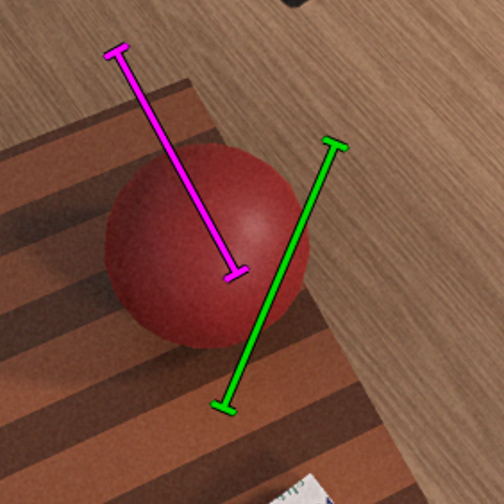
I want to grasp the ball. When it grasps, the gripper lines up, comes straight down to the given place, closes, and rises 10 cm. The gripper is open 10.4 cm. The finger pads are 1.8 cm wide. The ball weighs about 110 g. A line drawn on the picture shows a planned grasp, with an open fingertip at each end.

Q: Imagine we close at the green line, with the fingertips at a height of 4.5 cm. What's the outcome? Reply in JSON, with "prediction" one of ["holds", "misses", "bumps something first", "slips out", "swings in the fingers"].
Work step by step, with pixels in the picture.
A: Open fingertips: (223, 408) and (335, 143)
Way in: clear.
The fingers overlap it by 1.8 cm from their tips.
They meet a corner or a slope.
That's too steep for friction to hold.
Answer: {"prediction": "slips out"}
